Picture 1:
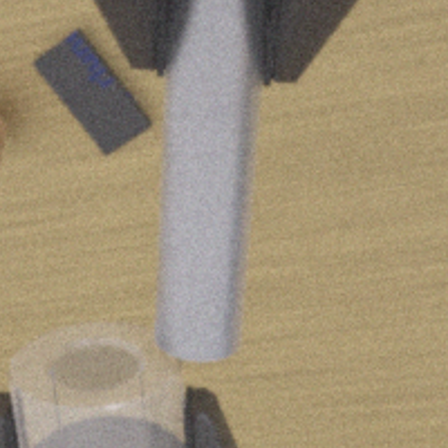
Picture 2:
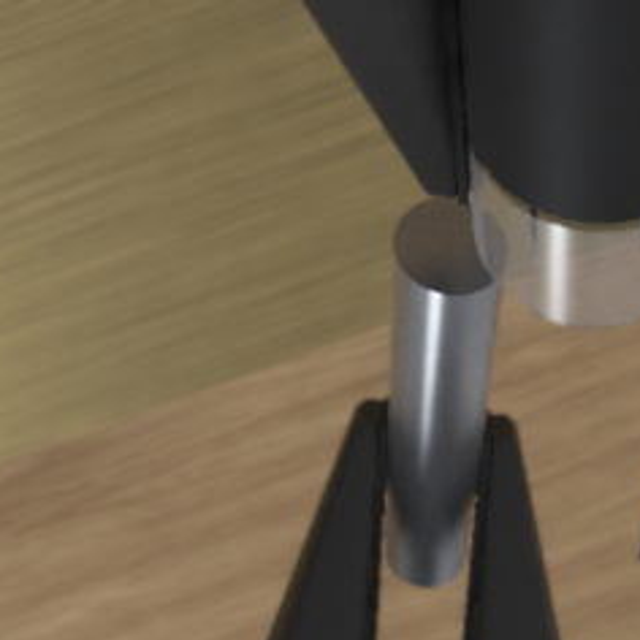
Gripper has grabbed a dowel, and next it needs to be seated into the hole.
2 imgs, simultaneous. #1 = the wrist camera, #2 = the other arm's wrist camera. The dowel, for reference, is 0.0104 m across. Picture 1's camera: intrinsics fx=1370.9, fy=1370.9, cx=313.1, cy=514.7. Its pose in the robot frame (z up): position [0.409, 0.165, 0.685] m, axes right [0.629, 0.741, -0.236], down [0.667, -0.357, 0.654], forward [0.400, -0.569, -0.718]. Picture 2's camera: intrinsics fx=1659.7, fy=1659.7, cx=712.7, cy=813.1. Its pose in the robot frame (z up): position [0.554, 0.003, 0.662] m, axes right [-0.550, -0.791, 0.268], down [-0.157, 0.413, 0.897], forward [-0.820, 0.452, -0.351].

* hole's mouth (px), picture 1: (95, 362)
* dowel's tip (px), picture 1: (197, 339)
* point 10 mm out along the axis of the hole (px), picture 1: (86, 288)
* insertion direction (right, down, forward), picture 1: [0.00, 0.80, 0.60]
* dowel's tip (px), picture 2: (451, 246)
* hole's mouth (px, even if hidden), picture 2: (590, 229)
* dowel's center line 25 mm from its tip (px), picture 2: (439, 391)
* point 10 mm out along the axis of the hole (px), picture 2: (588, 296)
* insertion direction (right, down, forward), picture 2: [0.09, -0.30, -0.95]
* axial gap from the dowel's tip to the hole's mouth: 3.2 mm
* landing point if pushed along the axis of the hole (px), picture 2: (449, 224)
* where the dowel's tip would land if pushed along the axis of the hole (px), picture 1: (199, 362)
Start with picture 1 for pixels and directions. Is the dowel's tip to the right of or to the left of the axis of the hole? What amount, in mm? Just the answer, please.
12.5 mm right
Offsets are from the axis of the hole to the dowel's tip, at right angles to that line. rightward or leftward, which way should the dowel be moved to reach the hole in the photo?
leftward
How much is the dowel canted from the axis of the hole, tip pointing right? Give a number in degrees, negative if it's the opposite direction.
-6
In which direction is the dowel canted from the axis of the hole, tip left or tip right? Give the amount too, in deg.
6° left
